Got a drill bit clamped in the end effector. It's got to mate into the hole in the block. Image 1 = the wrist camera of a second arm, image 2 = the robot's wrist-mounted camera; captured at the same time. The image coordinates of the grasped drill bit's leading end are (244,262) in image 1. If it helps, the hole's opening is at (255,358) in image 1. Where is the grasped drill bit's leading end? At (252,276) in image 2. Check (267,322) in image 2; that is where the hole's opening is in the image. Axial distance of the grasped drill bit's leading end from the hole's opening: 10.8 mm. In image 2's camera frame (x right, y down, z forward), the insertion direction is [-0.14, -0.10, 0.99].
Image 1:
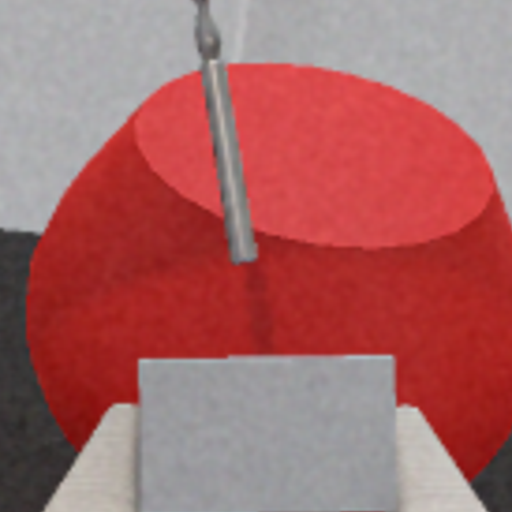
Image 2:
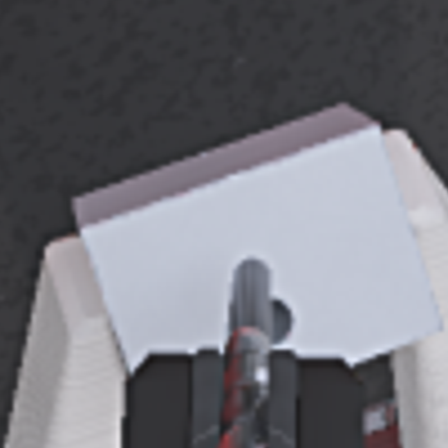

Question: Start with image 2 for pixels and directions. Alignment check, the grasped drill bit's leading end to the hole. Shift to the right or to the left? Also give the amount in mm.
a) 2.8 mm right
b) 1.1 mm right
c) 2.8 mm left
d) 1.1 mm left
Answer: a
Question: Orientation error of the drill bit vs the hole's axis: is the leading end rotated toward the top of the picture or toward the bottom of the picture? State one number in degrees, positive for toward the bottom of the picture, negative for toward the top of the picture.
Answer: -0.3
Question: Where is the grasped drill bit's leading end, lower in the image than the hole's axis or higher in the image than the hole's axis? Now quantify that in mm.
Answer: higher, 6.1 mm
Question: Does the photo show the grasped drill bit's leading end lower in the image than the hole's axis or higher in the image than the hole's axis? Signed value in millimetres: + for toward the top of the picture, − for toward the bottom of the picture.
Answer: +6.1
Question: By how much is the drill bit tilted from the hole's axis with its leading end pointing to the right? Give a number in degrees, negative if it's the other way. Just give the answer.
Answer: +8.3
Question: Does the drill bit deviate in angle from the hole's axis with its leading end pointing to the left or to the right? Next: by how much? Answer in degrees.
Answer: right, 8.3°
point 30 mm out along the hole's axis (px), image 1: (250,80)
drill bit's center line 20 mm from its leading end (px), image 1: (216,90)
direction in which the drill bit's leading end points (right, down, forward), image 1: [0.15, 0.98, -0.15]
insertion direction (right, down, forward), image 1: [0.01, 0.99, -0.11]
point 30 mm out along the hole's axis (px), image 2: (331,423)
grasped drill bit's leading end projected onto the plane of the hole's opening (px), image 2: (234,250)
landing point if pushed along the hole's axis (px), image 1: (245,359)
